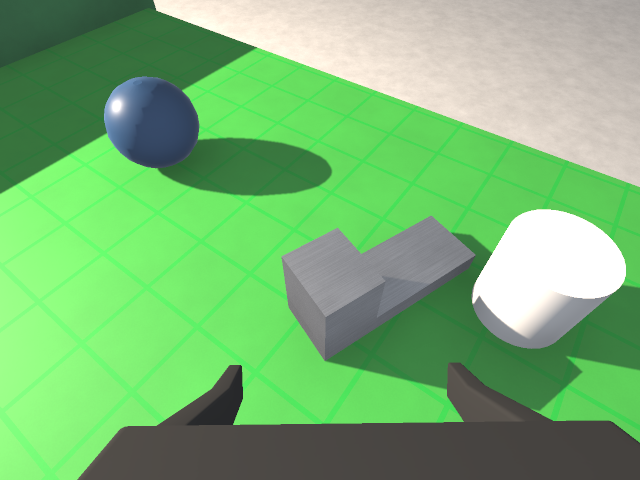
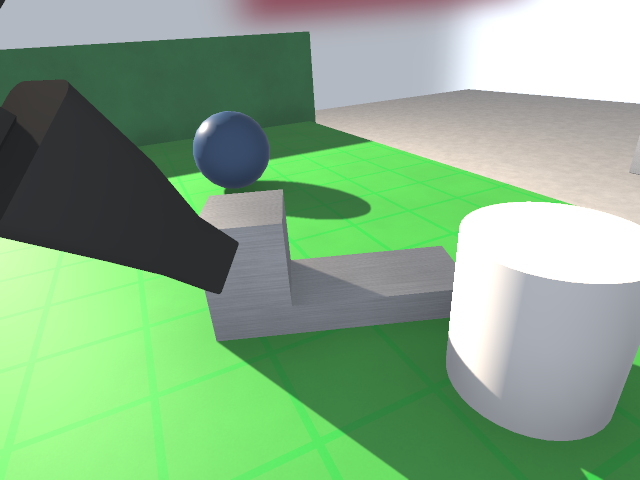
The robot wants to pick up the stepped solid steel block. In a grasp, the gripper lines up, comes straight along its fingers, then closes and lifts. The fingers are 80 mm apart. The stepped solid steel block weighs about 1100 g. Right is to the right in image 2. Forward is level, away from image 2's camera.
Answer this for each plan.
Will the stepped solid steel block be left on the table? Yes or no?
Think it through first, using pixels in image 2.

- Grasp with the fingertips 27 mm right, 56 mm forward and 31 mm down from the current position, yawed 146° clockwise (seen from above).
Open fingertips: (160, 251) and (331, 233)
Their height above the table: 39 mm
Way in: clear.
The fingers overlap it by 27 mm from their tips.
Width at the pads: 36 mm
Once gripped, the pads press on it head-on.
Weight: about 1100 g
Center of mass: (301, 271)
The pads can hold that.
Answer: No
